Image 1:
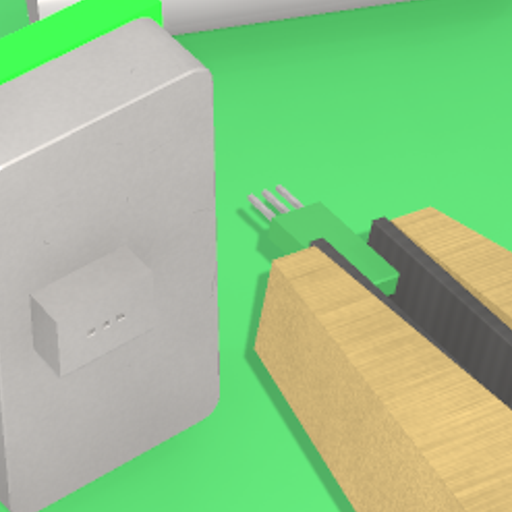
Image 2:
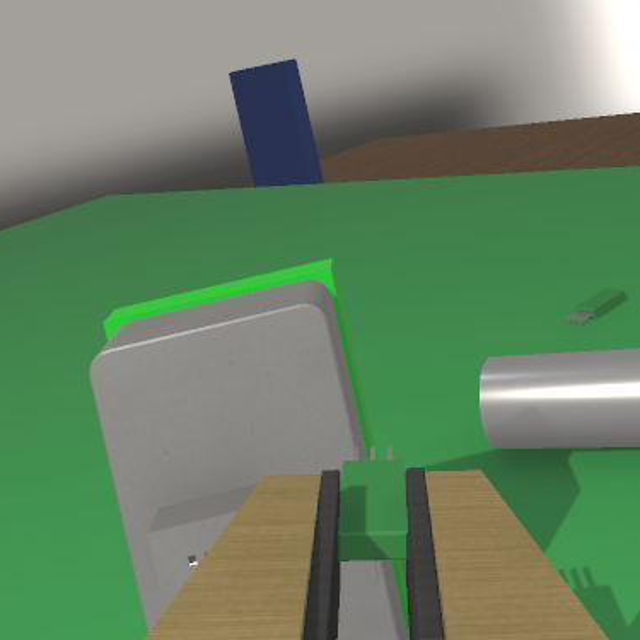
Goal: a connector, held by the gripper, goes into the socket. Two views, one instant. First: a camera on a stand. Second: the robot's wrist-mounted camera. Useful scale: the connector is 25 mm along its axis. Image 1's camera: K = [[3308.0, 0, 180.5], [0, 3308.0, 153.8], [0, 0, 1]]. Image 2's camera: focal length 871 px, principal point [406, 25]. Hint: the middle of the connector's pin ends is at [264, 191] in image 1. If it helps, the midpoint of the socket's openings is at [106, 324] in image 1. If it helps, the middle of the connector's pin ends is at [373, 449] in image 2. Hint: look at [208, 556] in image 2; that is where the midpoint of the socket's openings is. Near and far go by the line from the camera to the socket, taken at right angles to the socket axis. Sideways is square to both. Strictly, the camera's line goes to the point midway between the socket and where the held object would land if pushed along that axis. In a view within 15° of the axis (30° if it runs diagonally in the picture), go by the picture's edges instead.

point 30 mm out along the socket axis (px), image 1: [234, 453]
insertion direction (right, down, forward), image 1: [-0.58, -0.55, 0.60]
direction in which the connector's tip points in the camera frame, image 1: [-0.58, -0.54, 0.60]
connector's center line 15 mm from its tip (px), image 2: [373, 502]
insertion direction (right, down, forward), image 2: [-0.04, 0.00, 1.00]
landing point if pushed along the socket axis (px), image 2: [373, 448]
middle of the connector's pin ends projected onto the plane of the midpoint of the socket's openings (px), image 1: [263, 191]
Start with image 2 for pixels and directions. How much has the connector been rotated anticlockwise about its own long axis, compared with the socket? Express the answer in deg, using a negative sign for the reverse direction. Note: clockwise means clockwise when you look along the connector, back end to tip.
-12
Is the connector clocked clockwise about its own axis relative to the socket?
yes
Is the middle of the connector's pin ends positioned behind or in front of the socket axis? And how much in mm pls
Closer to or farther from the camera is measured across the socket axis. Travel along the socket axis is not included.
19.5 mm in front
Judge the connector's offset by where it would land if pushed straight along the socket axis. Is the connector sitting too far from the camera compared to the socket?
No
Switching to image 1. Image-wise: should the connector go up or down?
Down
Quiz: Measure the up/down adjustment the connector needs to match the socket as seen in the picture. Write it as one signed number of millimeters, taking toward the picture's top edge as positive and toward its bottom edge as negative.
-28.8 mm
